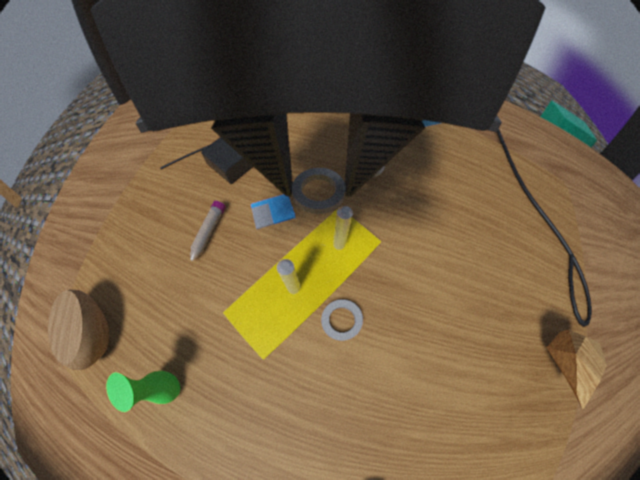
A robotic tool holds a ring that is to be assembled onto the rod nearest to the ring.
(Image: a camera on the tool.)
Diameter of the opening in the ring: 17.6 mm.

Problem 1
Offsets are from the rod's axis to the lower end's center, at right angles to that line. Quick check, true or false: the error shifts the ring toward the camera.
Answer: False

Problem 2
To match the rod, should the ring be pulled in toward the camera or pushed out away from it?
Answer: Pulled in

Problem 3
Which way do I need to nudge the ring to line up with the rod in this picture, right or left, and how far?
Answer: Right, 14.9 mm

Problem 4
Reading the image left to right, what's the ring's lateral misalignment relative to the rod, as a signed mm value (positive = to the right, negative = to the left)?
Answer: -14.9 mm

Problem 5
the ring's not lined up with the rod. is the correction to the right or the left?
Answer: to the right
